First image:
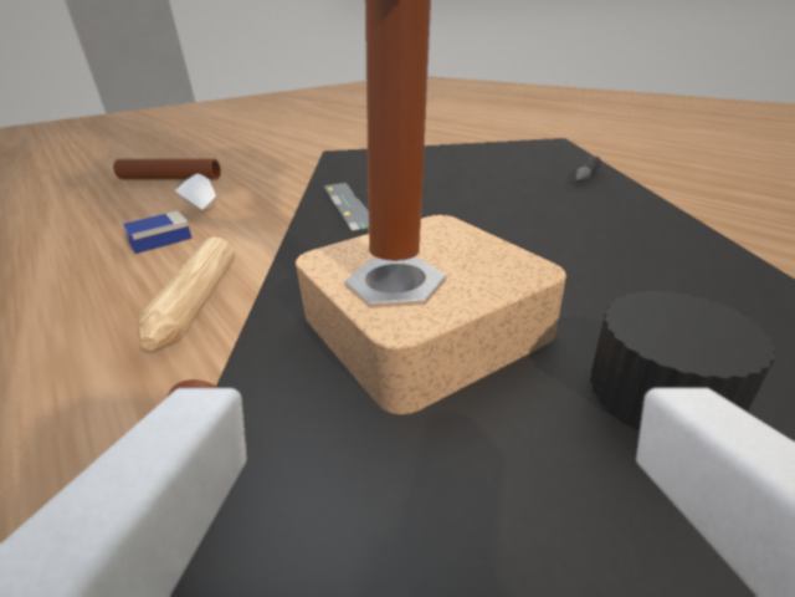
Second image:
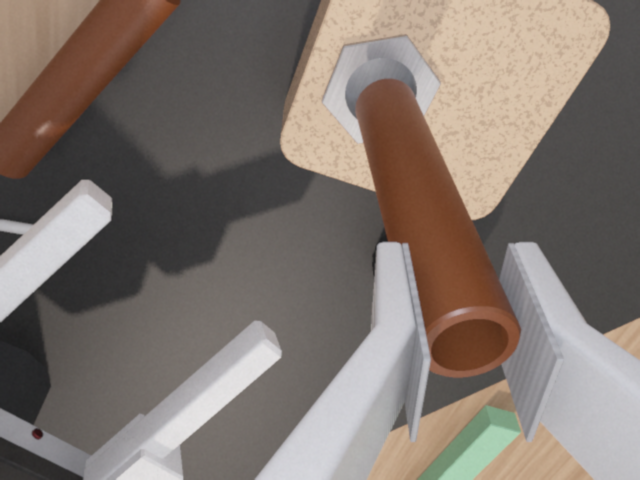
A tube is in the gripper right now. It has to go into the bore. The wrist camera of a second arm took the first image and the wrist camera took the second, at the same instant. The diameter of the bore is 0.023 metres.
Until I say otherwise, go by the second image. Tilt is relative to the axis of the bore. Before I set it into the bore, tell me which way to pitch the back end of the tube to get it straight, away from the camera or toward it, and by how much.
Toward the camera by 3°

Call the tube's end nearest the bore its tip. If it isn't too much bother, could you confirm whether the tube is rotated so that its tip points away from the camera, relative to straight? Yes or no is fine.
No

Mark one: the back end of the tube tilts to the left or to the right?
right

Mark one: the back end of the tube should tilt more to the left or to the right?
left
